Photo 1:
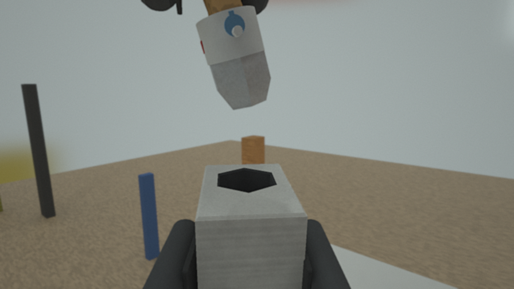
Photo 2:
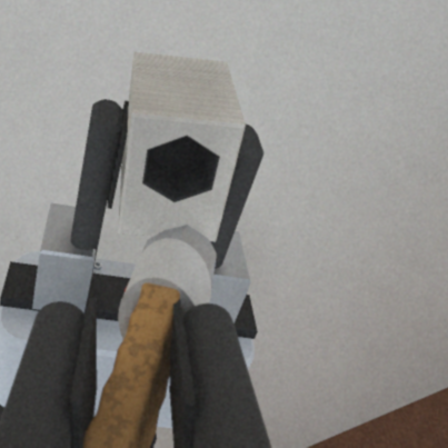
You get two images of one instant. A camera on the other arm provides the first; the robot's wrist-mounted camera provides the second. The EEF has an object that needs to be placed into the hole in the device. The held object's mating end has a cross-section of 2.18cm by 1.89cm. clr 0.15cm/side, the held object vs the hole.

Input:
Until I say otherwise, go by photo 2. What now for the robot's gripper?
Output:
Swing the object's rear end 16° to the right and 2° further from the camera, pivoting on its tip. Roll it 5° clockwise, as seen from its rear end. Move the object 3.3 mm nearer to the camera. Then guide it straight in.
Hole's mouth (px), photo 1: (246, 178)
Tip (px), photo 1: (248, 103)
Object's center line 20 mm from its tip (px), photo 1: (233, 49)
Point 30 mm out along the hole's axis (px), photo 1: (246, 106)
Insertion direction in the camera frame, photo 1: [-0.02, 0.96, 0.27]
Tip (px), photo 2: (185, 244)
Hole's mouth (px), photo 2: (180, 170)
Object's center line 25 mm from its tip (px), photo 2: (164, 310)
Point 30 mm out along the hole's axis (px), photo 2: (186, 231)
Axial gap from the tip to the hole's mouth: 31.4 mm
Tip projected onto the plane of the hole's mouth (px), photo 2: (179, 178)
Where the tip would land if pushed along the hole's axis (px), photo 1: (247, 182)
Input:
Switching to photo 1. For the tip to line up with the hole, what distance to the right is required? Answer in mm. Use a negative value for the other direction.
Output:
-0.5
